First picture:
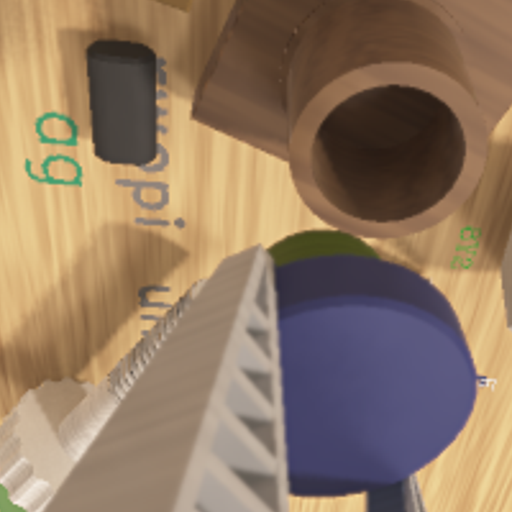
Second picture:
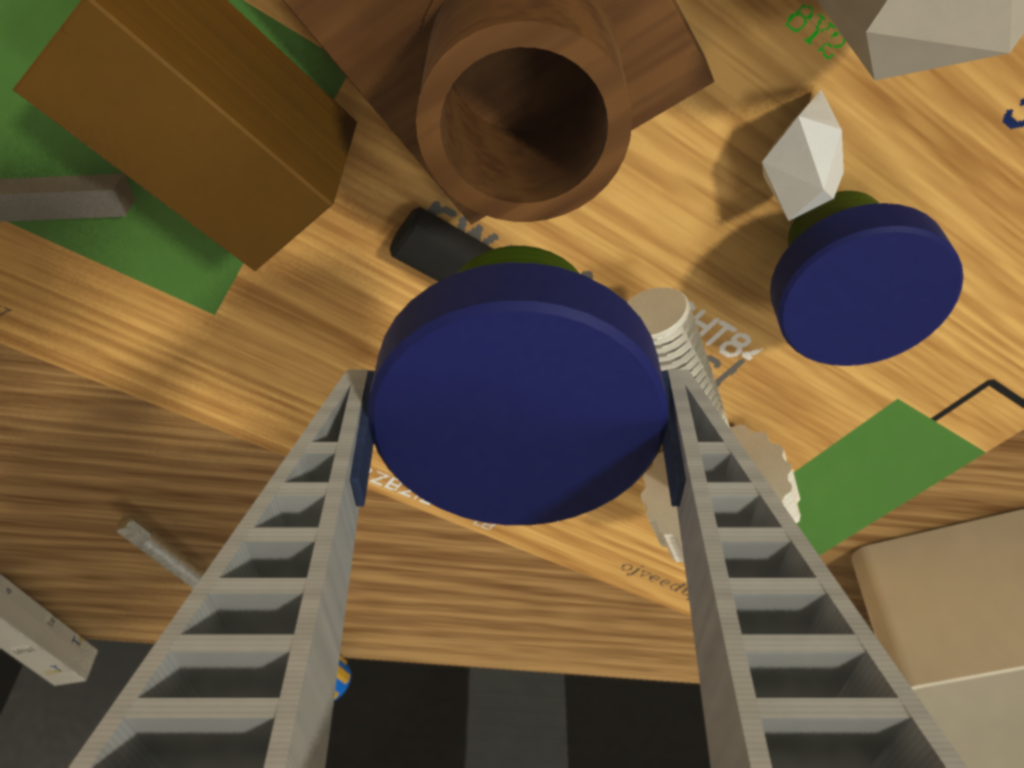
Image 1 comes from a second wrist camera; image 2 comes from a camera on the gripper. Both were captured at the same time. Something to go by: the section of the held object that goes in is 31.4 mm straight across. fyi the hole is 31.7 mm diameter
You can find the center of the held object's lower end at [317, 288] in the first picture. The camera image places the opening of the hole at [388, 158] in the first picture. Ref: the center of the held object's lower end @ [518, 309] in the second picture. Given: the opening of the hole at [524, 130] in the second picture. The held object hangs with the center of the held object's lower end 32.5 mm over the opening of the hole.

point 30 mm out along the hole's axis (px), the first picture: [403, 248]
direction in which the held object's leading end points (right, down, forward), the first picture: [-0.11, -0.68, 0.73]
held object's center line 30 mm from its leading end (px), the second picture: [517, 424]
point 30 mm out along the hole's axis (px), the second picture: [524, 219]
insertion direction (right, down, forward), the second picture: [0.00, -0.70, 0.72]
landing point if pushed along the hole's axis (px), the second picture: [518, 207]
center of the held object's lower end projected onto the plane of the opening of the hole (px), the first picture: [312, 188]
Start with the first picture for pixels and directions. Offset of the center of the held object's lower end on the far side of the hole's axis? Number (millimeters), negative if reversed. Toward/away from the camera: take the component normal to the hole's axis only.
5.1
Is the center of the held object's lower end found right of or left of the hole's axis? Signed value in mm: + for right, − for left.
-16.2
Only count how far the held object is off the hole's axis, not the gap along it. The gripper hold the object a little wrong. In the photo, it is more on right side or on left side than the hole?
Left side
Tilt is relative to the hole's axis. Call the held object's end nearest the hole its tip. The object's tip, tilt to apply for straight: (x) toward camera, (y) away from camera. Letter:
x
